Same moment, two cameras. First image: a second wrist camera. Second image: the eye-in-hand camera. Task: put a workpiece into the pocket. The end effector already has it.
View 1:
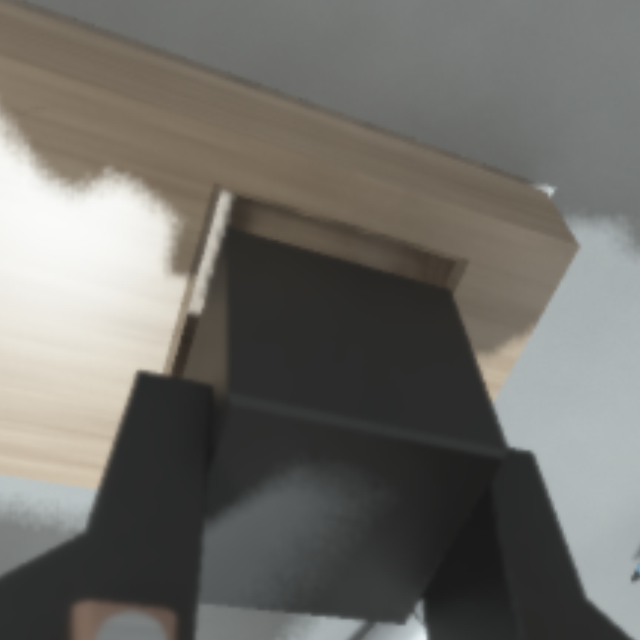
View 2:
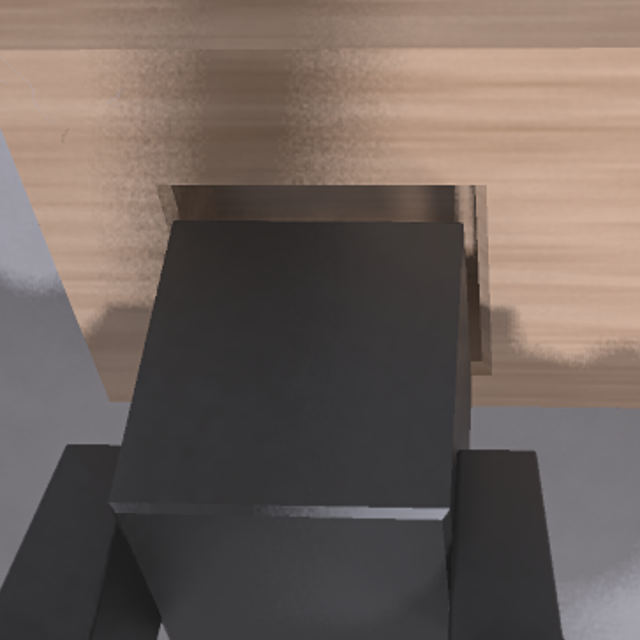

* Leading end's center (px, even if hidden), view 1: (308, 350)
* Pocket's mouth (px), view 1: (308, 332)
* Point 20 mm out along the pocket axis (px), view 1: (320, 432)
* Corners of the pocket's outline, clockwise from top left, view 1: (221, 194), (458, 265), (376, 438), (165, 396)
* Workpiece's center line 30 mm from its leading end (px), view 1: (329, 520)
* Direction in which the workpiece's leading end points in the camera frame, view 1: [-0.19, -0.65, 0.73]
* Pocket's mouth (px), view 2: (336, 287)
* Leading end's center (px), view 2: (333, 305)
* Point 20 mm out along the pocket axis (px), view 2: (316, 453)
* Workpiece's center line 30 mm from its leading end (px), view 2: (299, 576)
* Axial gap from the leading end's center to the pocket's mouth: 0.003 m
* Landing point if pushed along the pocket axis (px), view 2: (335, 282)
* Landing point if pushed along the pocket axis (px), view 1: (306, 337)

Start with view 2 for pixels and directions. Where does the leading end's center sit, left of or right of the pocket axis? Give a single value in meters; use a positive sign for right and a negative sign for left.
0.000

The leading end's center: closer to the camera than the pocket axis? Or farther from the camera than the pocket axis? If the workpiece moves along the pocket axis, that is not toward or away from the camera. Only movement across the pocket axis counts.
Closer
